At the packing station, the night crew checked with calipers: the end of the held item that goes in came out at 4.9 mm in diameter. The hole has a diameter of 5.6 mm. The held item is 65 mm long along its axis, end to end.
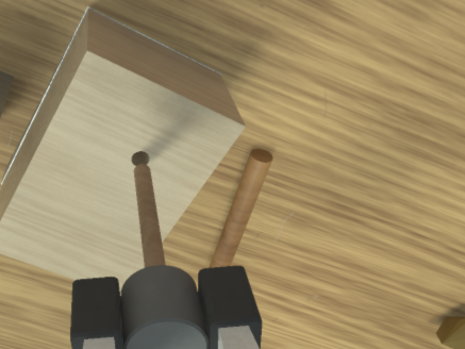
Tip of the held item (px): (142, 171)
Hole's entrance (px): (140, 159)
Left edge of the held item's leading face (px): (133, 172)
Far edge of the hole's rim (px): (141, 166)
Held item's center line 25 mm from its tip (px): (149, 224)
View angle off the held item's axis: 33°
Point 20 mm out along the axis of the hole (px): (145, 197)
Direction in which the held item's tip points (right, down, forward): [-0.03, -0.55, 0.83]
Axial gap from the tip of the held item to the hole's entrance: 5.8 mm
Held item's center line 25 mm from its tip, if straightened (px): (149, 224)
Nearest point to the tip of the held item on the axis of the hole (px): (141, 169)
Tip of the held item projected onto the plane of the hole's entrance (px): (140, 160)

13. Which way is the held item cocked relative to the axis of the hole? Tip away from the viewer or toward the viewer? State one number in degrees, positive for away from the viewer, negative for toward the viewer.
0

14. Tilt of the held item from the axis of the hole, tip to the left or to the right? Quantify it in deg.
0°

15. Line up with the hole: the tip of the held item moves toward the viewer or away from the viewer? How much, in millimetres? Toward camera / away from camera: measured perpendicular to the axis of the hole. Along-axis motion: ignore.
0.6 mm toward

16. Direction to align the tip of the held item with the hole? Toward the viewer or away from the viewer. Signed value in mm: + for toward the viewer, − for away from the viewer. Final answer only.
0.6
